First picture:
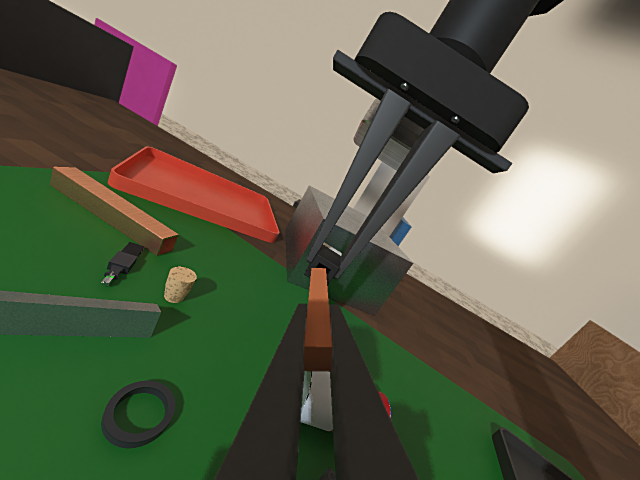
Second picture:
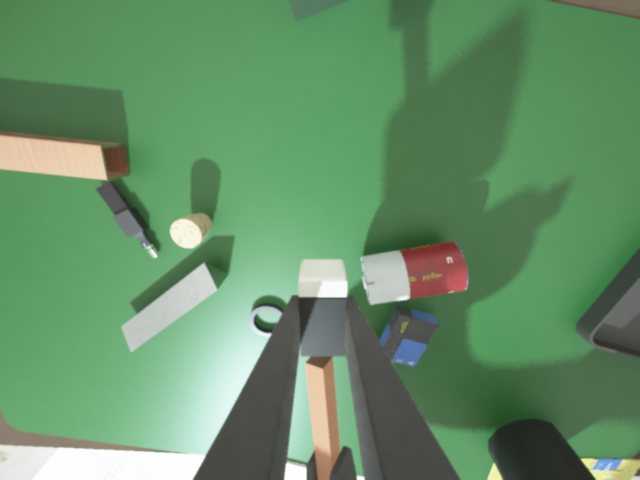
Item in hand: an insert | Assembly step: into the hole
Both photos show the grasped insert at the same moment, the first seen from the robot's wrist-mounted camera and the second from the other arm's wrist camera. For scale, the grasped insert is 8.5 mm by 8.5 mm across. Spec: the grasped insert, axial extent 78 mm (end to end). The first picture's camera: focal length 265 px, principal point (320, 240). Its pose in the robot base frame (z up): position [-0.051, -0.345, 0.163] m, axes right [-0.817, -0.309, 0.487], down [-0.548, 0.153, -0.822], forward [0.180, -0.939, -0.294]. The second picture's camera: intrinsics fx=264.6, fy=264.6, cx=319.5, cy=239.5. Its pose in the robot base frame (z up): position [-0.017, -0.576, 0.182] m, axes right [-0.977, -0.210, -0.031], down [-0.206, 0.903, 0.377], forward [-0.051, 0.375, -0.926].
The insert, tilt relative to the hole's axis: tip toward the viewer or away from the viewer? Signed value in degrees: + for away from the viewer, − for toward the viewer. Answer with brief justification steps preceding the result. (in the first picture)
If it were straight, the insert would be seen about 22° from end-on
It's seen about 19° from end-on
Its back end leans 22 - 19 = 3° toward the viewer, so its tip points away from the viewer
Final answer: +3
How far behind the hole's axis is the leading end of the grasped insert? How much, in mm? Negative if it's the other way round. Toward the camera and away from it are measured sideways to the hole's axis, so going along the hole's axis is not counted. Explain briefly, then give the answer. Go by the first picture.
The first picture: tip at (318, 274), hole at (321, 271)
The second picture: tip at (319, 359), hole at (322, 341)
Let g be the gap along the axis, d the offset away from the first picture's camera, and s the offset to the right in the first picture
s ≈ -1.1 mm
In the first picture it looks 2.5 mm out along the axis: 0.37 g + 0.93 d + 0.01 s = 2.5
In the second picture it looks 6.8 mm out along the axis: 0.75 g - 0.64 d + 0.16 s = 6.8
Solving: g = 8.7 mm, d = -0.7 mm
Final answer: -0.7
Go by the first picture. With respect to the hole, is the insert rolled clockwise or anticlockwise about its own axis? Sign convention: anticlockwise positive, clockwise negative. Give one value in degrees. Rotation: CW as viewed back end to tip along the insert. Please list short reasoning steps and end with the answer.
Across its tip, its midline runs from (311, 274) to (325, 275)
Matched to the hole, that would run from (312, 271) to (324, 278)
So it's rolled about 30° anticlockwise
Final answer: +30
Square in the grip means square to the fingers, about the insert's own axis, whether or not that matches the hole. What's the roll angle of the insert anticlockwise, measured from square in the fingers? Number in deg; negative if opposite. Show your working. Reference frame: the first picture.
Across its tip, its midline runs from (311, 274) to (325, 275)
Square in the fingers, that would run from (311, 274) to (325, 275)
So it's rolled about 0°
Final answer: 0
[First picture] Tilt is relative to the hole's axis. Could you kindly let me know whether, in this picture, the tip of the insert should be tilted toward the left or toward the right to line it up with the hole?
The tip should be tilted toward the right.
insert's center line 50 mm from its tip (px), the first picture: (318, 315)
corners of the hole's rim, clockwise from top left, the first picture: (319, 262), (331, 269), (323, 280), (312, 273)
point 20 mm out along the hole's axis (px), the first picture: (317, 284)
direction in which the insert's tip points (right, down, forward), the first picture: [0.00, -0.20, 0.98]
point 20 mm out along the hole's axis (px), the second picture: (322, 378)
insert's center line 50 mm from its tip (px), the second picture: (327, 450)
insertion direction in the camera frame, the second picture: [0.00, -0.94, -0.35]
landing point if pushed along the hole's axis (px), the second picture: (319, 342)
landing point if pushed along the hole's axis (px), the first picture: (320, 269)
